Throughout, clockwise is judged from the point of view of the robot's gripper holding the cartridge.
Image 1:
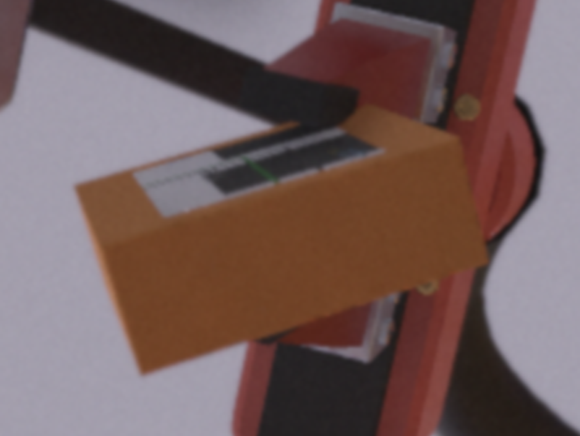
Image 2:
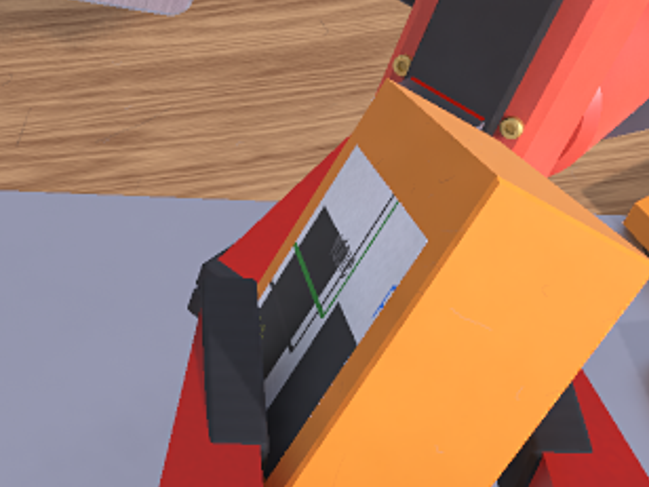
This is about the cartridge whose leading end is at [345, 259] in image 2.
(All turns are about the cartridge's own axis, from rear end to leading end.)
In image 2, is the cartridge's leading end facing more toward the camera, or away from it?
Away
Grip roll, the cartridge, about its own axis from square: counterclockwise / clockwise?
Clockwise
